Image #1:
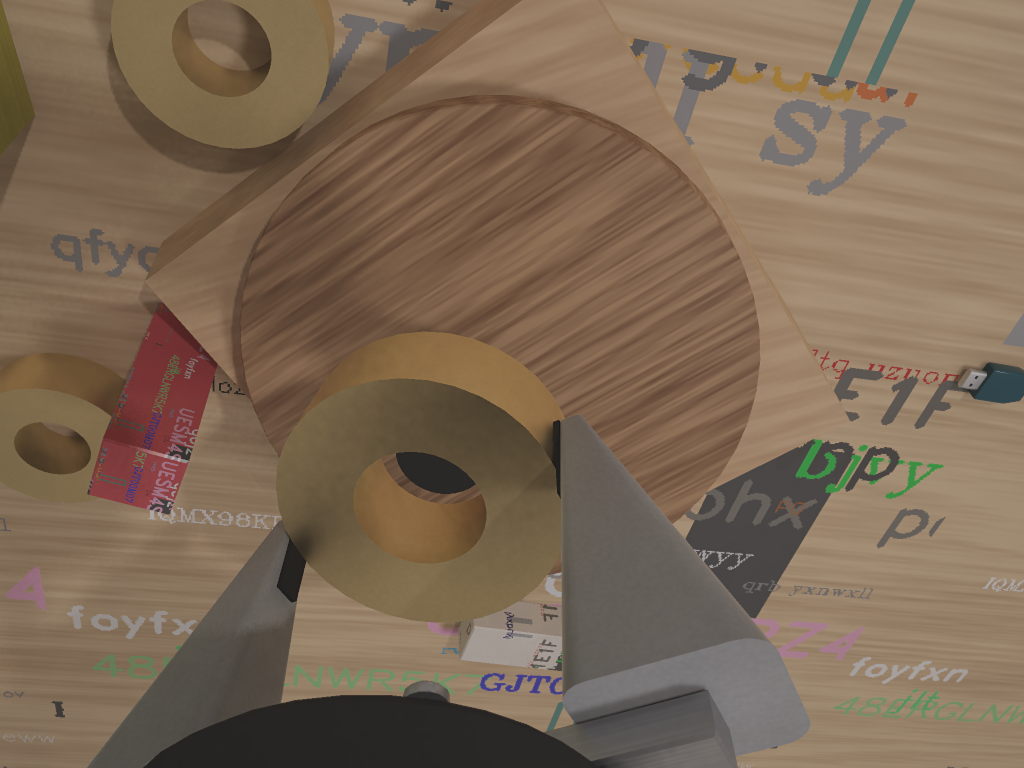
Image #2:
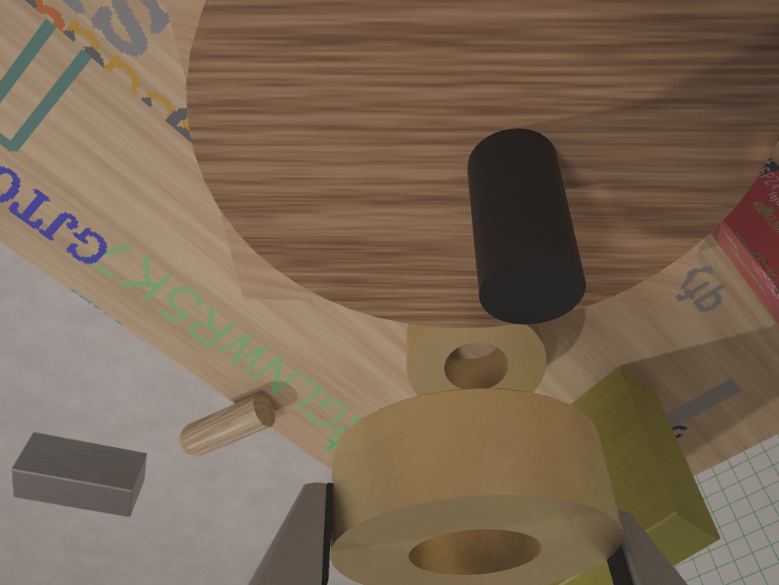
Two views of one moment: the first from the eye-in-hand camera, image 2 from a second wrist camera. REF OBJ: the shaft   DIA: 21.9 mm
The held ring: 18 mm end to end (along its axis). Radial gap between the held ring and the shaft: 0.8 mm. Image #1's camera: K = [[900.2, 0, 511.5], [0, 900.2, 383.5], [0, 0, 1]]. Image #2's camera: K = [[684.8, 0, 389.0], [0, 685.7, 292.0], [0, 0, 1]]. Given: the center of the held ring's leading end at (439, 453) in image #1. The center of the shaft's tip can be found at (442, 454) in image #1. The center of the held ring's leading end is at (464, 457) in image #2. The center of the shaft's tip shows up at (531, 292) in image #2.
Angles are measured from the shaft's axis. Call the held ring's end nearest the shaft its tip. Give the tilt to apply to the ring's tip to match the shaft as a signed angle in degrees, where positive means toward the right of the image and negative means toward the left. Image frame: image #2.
+2°
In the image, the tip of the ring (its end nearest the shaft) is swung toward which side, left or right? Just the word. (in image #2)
left
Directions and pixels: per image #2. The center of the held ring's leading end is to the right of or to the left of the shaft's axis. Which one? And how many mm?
Left, 16.8 mm
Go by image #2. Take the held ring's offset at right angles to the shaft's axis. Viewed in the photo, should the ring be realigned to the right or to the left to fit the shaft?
Right
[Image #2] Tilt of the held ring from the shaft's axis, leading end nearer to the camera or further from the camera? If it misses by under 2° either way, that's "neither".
neither
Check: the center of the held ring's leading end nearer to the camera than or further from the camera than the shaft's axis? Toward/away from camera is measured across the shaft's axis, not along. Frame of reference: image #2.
Further
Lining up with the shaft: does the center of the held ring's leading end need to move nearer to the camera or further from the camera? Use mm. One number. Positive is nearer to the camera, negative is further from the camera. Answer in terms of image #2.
10.3
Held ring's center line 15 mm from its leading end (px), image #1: (423, 498)
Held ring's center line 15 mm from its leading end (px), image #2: (472, 534)
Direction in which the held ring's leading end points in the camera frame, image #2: [-0.03, -0.77, 0.64]
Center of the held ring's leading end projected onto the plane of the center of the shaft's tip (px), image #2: (456, 329)
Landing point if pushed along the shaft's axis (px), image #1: (460, 380)
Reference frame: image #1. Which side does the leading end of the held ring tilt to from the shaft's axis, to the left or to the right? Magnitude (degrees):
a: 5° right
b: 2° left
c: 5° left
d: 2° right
d
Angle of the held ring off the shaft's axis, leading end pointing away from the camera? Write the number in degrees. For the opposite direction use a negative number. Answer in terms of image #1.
-2
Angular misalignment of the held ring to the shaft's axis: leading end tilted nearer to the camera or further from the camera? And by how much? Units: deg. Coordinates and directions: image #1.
Nearer, 2°
